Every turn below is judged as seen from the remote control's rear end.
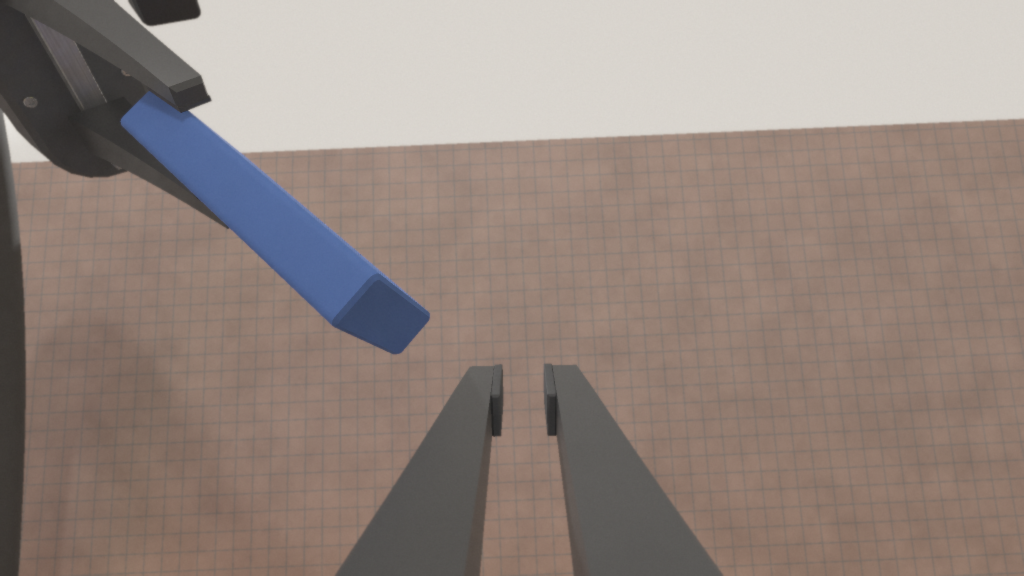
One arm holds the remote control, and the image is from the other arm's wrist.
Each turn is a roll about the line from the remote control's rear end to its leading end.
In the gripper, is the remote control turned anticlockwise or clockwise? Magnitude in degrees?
28 degrees clockwise
